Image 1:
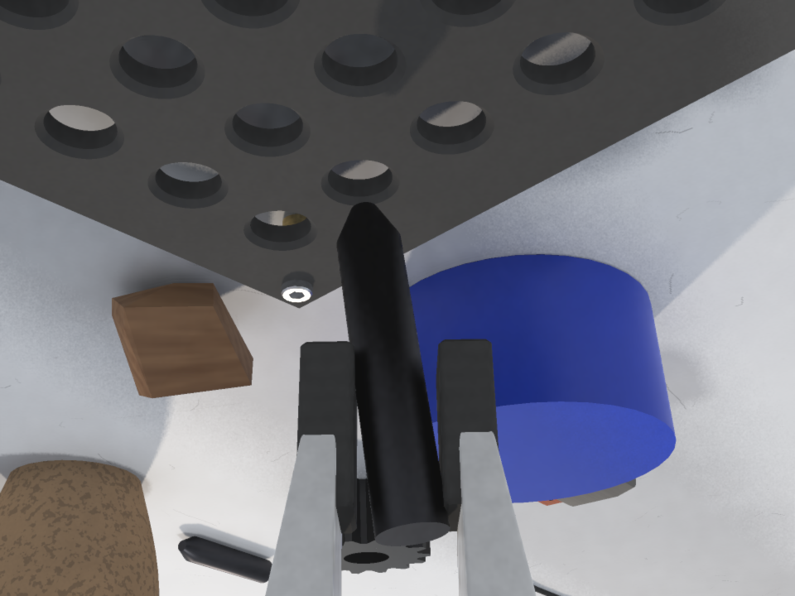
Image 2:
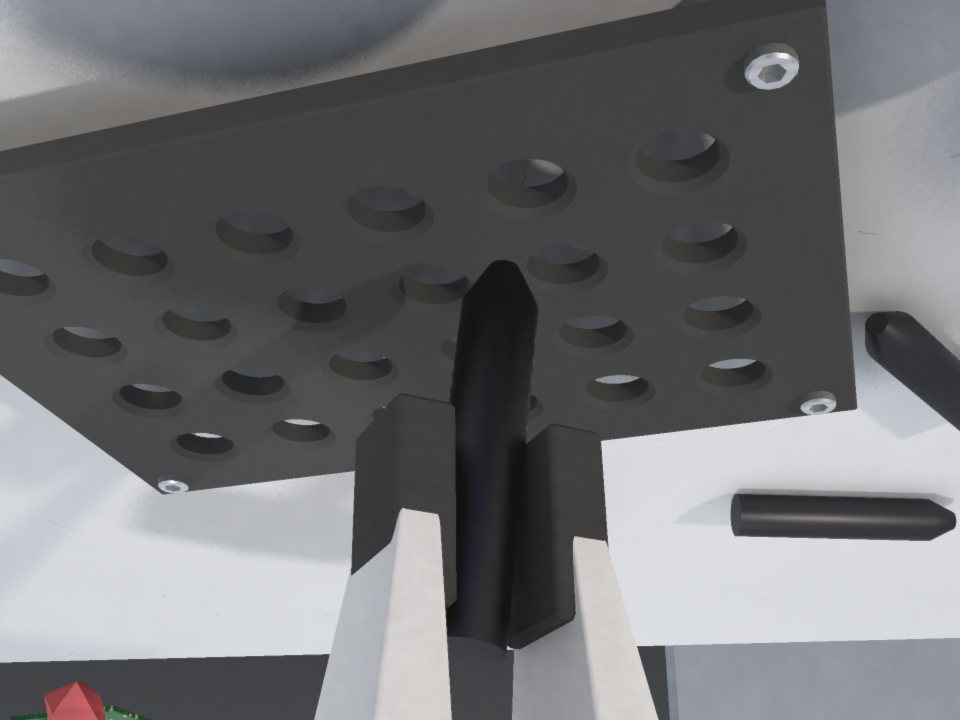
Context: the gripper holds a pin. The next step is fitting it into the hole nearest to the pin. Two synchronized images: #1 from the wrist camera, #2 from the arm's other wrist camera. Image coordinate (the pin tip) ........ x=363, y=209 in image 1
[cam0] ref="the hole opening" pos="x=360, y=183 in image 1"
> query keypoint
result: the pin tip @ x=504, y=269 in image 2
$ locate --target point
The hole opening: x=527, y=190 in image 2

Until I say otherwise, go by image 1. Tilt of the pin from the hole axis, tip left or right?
left
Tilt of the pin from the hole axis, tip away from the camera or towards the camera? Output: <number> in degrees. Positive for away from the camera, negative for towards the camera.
0.6
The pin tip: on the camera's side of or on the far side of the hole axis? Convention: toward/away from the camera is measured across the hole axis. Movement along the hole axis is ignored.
camera's side
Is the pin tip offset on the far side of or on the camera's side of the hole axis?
camera's side
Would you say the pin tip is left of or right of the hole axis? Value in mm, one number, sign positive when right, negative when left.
0.4
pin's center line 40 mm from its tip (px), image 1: x=408, y=507
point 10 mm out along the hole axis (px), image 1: x=362, y=245
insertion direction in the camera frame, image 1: [-0.04, -0.88, 0.48]
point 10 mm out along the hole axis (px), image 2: x=528, y=266
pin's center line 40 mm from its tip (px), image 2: x=465, y=619
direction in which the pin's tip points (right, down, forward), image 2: [0.10, -0.85, 0.52]
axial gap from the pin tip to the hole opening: 7.6 mm
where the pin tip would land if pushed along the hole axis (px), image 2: x=503, y=212
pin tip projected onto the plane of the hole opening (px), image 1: x=362, y=162
